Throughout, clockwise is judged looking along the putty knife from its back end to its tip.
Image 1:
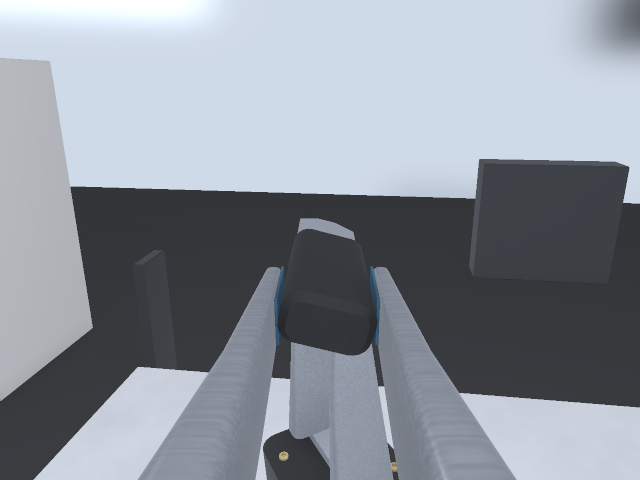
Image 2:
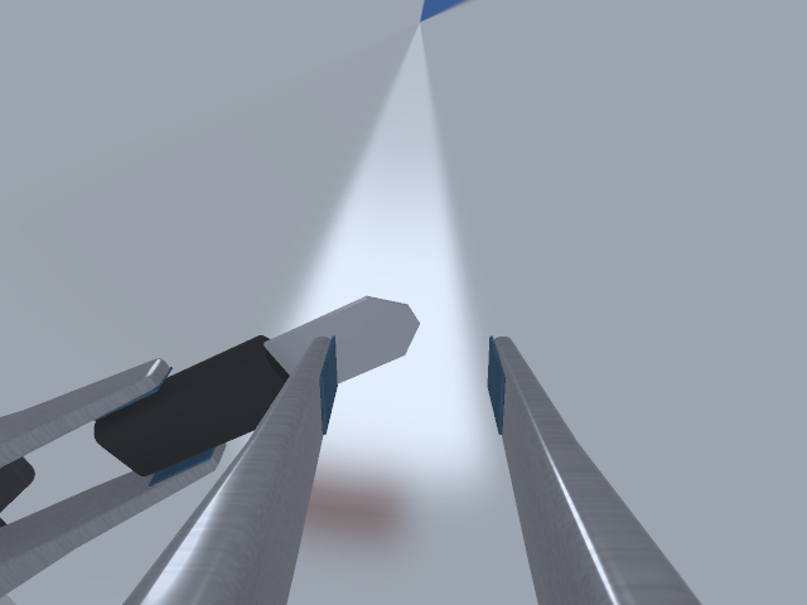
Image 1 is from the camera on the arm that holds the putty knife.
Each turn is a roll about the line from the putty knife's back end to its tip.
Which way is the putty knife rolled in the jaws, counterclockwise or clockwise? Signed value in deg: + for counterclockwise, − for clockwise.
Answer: -15
